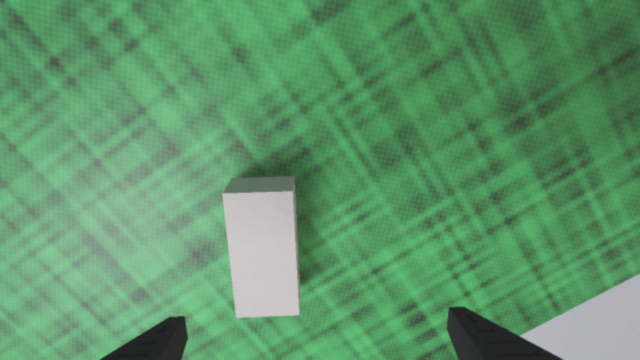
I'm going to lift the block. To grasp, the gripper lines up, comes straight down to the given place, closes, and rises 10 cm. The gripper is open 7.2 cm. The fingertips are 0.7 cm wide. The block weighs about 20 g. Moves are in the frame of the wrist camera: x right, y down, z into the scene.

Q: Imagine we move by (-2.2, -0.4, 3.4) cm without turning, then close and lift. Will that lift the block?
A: No

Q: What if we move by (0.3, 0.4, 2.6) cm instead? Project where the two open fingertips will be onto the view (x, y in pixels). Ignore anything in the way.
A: (220, 310) and (431, 303)

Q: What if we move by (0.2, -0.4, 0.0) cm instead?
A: (194, 312) and (455, 303)

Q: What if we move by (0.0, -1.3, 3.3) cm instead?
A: (217, 257) and (418, 251)

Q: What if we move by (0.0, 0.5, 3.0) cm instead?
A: (214, 309) and (420, 302)

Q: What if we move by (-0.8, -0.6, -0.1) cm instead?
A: (154, 304) and (417, 295)

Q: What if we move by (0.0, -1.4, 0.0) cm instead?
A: (186, 276) and (447, 267)
